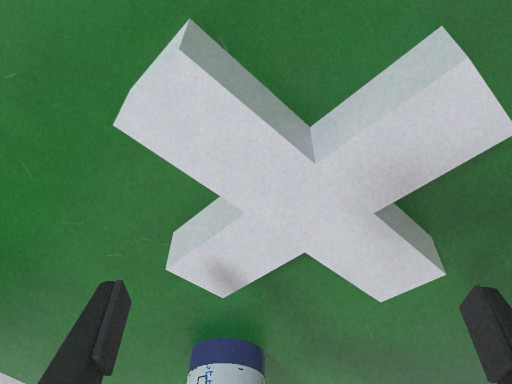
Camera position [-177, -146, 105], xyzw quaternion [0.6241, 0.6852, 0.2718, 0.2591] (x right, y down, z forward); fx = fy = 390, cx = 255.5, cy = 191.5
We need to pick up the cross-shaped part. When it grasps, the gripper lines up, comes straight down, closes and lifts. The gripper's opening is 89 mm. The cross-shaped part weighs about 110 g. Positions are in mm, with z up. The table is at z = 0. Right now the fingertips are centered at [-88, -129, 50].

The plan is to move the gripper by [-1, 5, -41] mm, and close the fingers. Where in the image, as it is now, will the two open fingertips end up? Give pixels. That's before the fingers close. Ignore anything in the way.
[173, 182] and [437, 186]

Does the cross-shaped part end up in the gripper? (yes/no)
yes

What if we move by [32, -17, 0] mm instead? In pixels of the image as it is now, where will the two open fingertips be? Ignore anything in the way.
[87, 340] and [366, 345]
